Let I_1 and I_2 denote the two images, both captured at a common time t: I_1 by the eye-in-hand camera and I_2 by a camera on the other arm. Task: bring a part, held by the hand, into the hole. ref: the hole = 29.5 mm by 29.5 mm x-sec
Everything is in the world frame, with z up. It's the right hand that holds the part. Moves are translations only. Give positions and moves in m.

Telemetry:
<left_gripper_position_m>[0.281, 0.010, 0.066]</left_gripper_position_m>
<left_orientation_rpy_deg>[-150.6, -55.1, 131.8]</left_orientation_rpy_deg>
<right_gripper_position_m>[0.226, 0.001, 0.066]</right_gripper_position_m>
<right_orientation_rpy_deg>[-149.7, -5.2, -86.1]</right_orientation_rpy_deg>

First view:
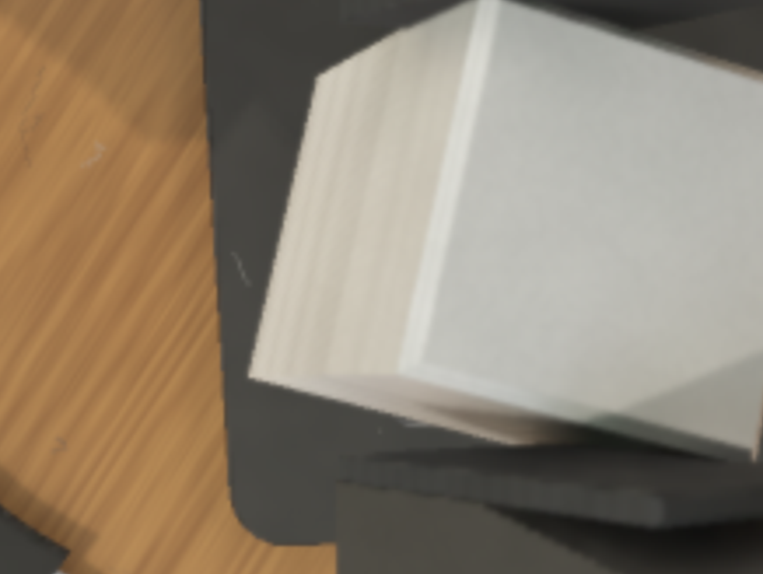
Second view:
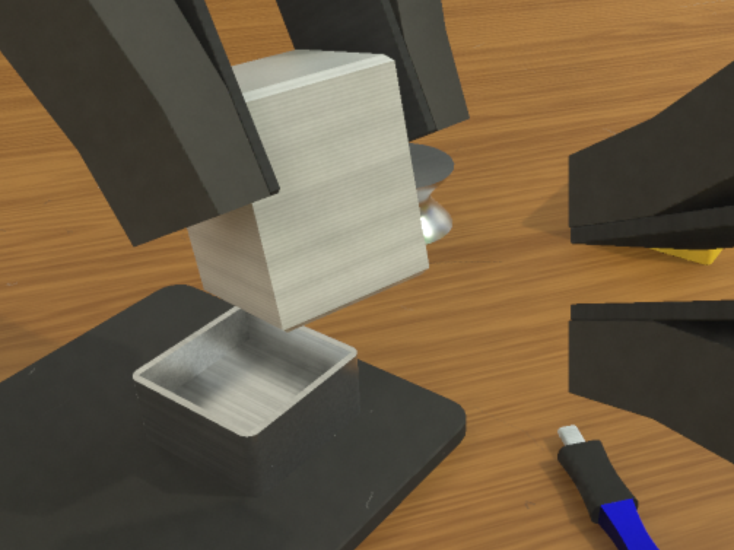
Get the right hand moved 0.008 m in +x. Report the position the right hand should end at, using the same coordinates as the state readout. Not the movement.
[0.234, 0.001, 0.066]
